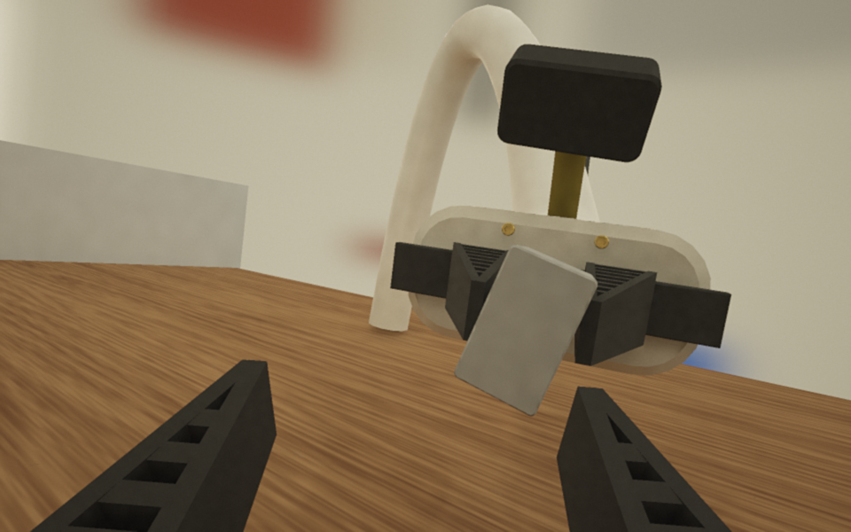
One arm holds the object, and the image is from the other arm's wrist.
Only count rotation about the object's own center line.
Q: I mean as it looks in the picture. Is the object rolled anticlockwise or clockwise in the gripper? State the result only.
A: Clockwise
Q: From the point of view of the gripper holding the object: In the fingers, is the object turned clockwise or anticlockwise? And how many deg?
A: 15.4° anticlockwise
